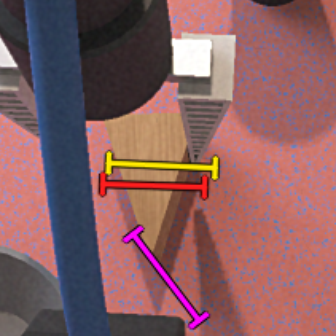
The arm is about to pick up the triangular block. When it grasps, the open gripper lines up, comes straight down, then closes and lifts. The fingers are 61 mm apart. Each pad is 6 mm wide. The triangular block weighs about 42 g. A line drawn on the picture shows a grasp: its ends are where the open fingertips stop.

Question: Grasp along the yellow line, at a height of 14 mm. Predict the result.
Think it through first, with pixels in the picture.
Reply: Open fingertips: [108, 163] and [215, 168]
Way in: clear.
The fingers overlap it by 17 mm from their tips.
Width at the pads: 39 mm
Once gripped, the pads press on it about 15° from head-on.
Weight: about 42 g
Center of mass: [152, 171], 5 mm horizontally from the middle of where it's gripped
The pads can hold that.
Answer: It's held firmly, and lifts cleanly.
